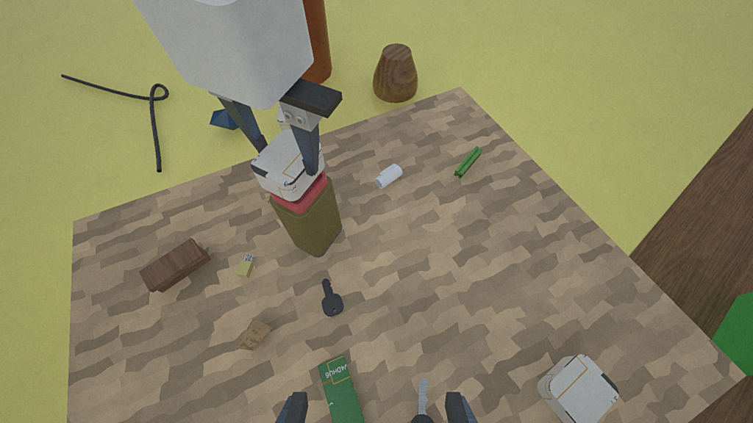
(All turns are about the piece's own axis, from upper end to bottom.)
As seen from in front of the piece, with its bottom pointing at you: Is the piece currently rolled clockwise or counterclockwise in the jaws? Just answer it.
counterclockwise
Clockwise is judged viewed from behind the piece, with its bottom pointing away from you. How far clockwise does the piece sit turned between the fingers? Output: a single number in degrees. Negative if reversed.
+3
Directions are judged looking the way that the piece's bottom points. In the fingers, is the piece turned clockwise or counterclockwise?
clockwise
